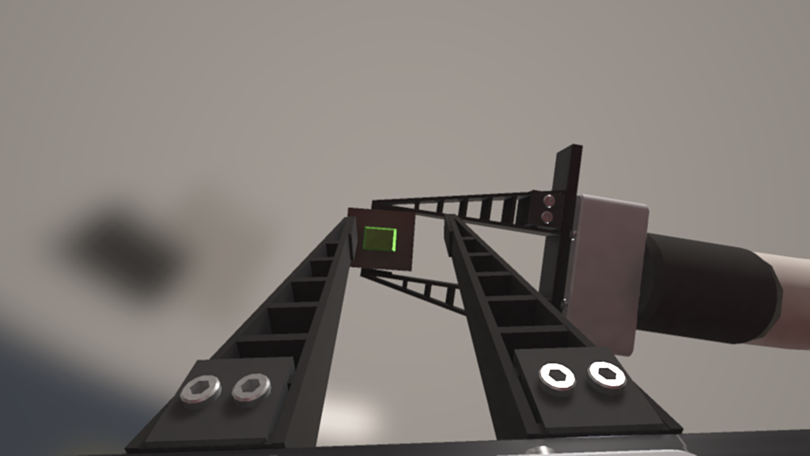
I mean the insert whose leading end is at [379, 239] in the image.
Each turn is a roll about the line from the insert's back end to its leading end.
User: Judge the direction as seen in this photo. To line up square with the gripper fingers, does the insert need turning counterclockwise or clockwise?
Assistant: clockwise
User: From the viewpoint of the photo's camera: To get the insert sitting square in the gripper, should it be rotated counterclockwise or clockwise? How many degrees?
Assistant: clockwise, 5°
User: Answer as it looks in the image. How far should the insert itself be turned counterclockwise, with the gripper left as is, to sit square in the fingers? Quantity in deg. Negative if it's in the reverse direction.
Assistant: -5
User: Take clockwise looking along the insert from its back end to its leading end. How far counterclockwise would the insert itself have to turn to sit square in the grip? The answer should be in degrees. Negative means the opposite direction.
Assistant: 5
